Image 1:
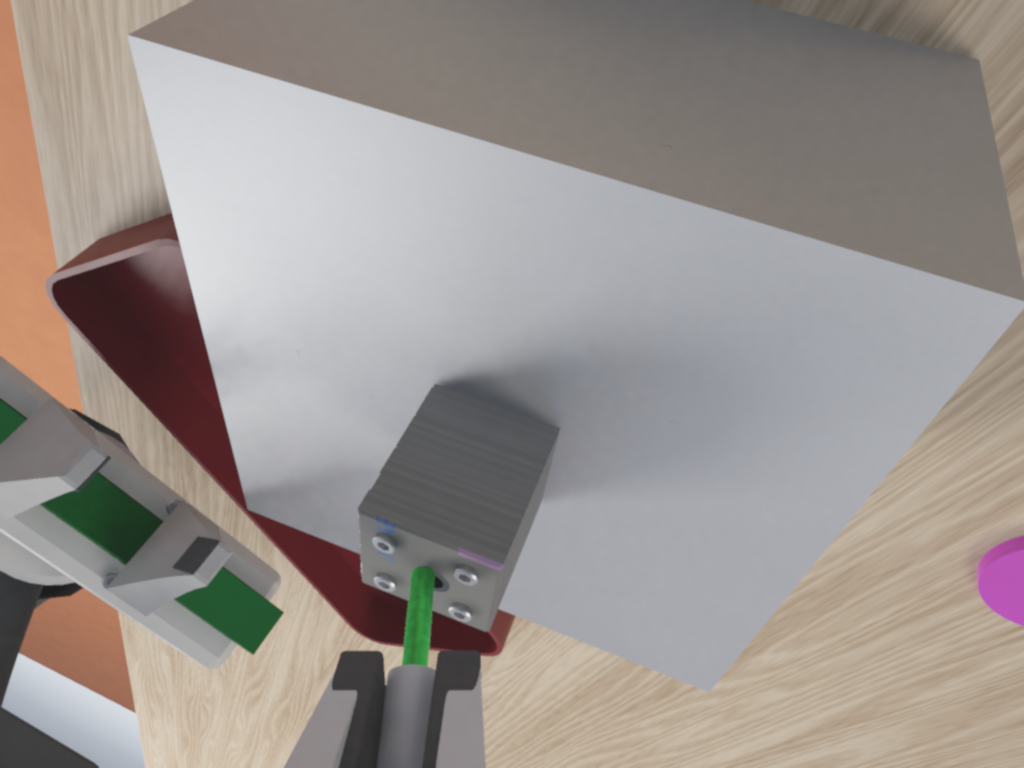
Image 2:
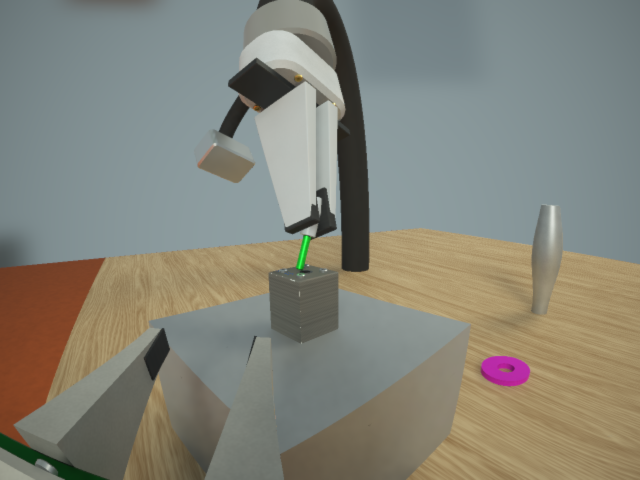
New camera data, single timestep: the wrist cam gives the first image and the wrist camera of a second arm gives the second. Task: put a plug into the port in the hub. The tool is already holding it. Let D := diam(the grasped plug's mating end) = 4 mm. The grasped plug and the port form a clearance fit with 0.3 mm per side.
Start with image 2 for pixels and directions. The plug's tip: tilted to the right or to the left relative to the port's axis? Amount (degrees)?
left, 14°
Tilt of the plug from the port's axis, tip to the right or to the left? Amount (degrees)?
left, 14°
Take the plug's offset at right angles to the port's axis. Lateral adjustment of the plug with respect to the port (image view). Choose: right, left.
Right
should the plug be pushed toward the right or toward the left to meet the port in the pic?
toward the right
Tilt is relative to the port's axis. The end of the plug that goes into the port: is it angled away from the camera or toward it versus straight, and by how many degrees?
Toward the camera, 14°
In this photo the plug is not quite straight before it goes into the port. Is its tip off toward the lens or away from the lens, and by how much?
Toward the lens, 14°
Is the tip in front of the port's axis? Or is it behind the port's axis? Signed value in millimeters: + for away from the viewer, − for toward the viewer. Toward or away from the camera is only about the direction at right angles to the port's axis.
+2
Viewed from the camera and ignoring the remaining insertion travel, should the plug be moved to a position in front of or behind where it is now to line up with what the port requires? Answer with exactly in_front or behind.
in_front
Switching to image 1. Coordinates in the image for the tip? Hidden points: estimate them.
(423, 570)
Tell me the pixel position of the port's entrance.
(431, 580)
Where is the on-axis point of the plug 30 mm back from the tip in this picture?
(406, 759)
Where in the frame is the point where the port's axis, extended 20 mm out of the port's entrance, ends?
(378, 688)
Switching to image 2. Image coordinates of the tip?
(299, 269)
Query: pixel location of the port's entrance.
(306, 271)
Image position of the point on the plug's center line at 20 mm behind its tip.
(308, 231)
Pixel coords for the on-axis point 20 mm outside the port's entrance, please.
(305, 232)
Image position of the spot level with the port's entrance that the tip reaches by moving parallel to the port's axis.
(299, 271)
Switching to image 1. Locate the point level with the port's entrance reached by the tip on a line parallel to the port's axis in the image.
(425, 567)
